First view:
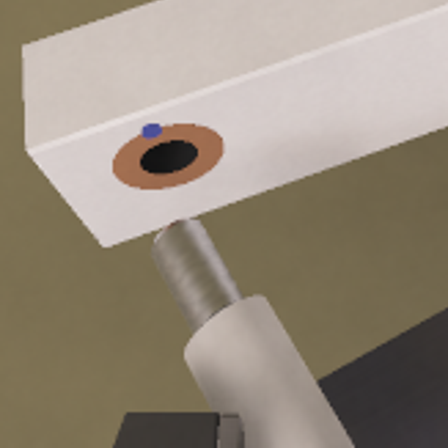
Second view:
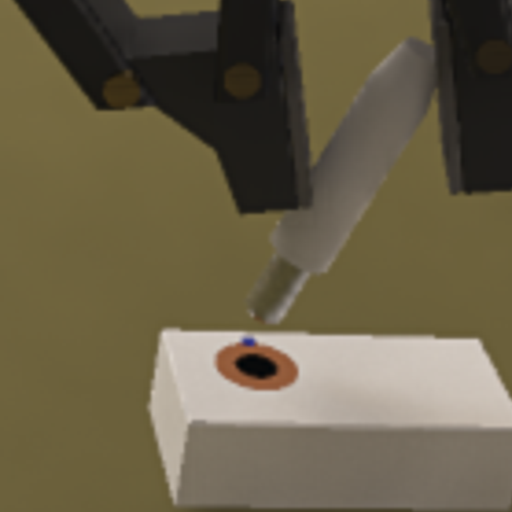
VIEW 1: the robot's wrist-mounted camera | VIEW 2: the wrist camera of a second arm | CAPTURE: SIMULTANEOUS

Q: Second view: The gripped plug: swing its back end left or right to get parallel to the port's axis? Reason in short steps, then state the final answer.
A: Tip at (260, 313)
30 mm back along its center line: (369, 139)
If it were straight, that would be at (295, 114)
The difference has a component of 77.2 px right
At about 7.78 px/mm, that's 77.2 / 7.78 = 9.9 mm
Its back end leans asin(9.9 / 30) = 19° that way, so its tip points left
=> left
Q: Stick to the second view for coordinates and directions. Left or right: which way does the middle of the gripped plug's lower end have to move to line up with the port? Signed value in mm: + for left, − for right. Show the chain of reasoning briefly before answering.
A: Tip at (260, 313), port at (256, 366)
Gap along the axis ≈ 8.2 mm
Pushed straight in, it lands at (251, 365)
Its miss has a component of 5.1 px left
Scale that way ≈ 7.39 px/mm
Offset = 5.1 / 7.39 = 0.7 mm
=> -0.7
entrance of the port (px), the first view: (169, 157)
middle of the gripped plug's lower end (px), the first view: (172, 232)
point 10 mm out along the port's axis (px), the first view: (181, 247)
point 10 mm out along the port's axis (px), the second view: (267, 303)
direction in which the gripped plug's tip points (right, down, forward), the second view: [-0.45, 0.82, 0.36]
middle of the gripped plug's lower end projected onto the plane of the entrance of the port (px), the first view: (162, 158)
